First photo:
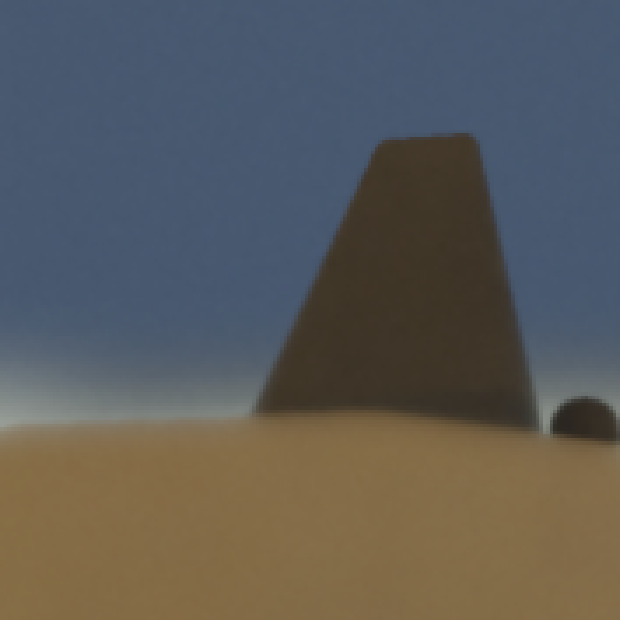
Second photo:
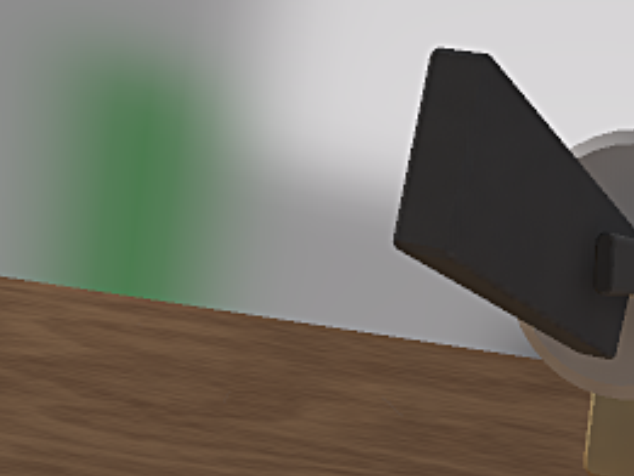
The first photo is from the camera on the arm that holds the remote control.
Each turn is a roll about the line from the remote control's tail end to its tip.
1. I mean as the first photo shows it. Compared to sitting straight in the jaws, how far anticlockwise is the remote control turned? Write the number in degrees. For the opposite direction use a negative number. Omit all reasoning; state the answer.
7
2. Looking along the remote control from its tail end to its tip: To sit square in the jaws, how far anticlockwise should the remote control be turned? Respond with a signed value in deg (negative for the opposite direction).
-7
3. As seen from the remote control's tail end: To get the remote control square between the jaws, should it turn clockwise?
Yes
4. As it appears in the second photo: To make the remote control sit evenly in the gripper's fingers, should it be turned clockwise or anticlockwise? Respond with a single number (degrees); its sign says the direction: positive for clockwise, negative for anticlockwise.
-7
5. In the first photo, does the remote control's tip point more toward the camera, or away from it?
Away
